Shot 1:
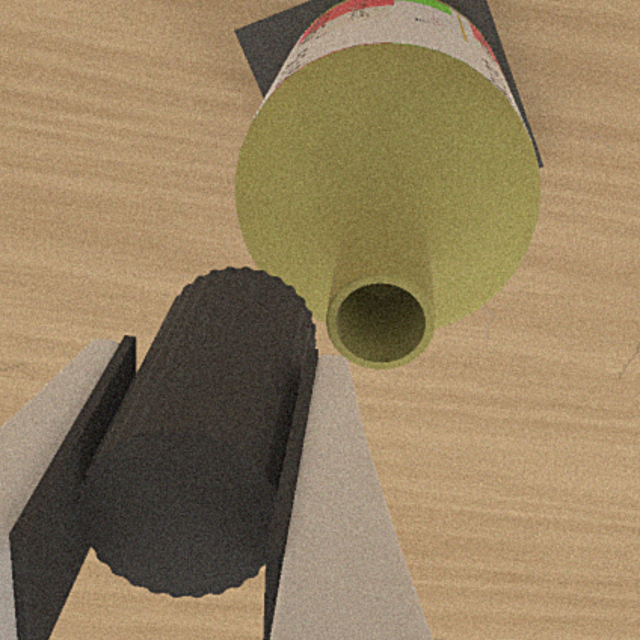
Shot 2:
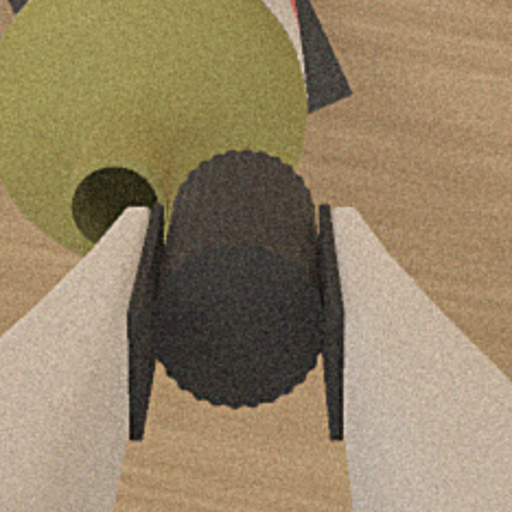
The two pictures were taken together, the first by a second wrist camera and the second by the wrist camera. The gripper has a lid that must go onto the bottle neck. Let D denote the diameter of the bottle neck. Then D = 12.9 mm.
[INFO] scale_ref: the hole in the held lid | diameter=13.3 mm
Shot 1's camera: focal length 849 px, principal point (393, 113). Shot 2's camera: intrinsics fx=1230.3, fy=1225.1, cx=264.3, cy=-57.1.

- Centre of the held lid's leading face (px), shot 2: (243, 217)
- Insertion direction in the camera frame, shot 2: [0.00, -0.16, 0.99]

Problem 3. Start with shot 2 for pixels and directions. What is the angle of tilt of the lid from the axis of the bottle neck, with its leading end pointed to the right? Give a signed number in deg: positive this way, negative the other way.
0

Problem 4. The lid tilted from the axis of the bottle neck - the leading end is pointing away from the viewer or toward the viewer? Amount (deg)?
0°

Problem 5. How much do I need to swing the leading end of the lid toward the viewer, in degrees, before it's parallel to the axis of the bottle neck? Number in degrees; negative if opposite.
0
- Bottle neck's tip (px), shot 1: (380, 323)
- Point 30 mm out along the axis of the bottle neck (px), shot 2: (77, 324)
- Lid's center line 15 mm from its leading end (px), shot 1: (213, 419)
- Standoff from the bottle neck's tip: 3.7 mm
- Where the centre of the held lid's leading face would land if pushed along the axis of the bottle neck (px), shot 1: (247, 316)
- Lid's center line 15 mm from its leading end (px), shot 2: (240, 271)

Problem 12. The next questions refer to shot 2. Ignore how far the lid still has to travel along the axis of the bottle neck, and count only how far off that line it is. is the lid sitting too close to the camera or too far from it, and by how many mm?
too close to the camera, 3.2 mm
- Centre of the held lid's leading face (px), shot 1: (241, 333)
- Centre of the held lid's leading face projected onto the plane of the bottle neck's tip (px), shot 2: (244, 205)
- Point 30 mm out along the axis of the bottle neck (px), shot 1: (370, 515)
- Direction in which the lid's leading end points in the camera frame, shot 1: [0.01, -0.30, 0.96]
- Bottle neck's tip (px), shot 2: (115, 208)

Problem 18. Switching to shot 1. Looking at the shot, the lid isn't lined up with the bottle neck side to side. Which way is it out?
Left

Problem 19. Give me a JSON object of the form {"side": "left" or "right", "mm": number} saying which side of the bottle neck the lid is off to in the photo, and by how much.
{"side": "left", "mm": 15.4}
